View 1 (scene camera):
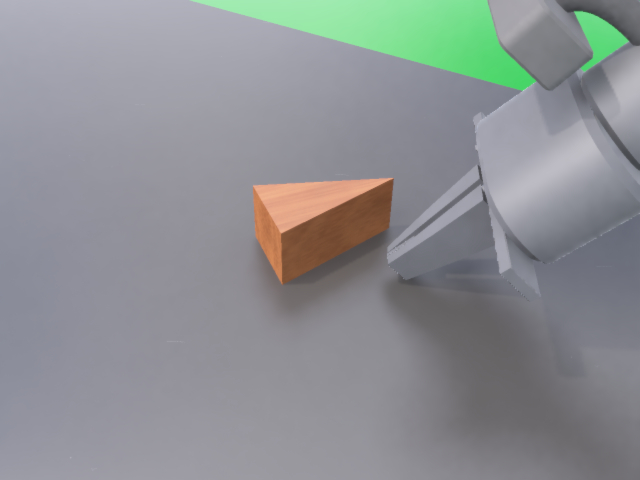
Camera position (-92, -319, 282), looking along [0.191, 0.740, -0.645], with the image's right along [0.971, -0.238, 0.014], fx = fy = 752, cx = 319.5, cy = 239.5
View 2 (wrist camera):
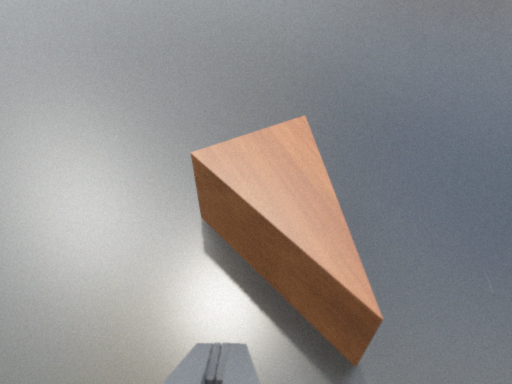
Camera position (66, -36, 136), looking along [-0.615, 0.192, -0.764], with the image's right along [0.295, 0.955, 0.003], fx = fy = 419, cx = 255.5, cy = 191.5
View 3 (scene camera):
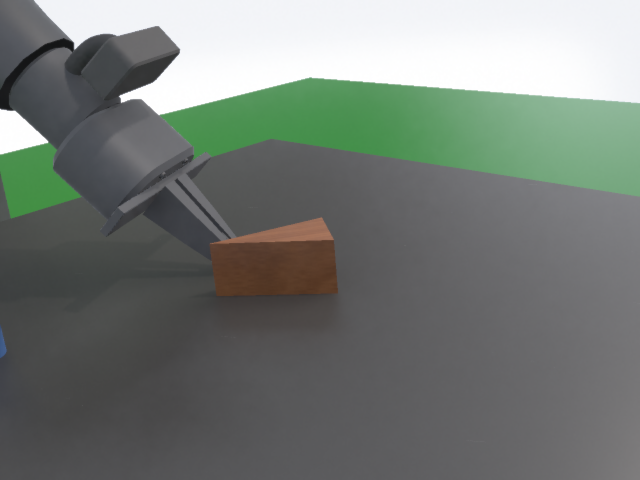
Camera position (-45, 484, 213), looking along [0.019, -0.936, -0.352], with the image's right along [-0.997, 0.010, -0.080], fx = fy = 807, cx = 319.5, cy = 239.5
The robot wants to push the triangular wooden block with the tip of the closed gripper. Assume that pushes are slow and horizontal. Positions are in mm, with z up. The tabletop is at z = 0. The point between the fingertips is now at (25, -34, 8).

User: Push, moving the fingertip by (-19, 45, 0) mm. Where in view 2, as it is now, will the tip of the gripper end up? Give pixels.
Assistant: (335, 272)

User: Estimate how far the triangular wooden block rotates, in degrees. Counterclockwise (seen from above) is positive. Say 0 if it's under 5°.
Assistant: 32
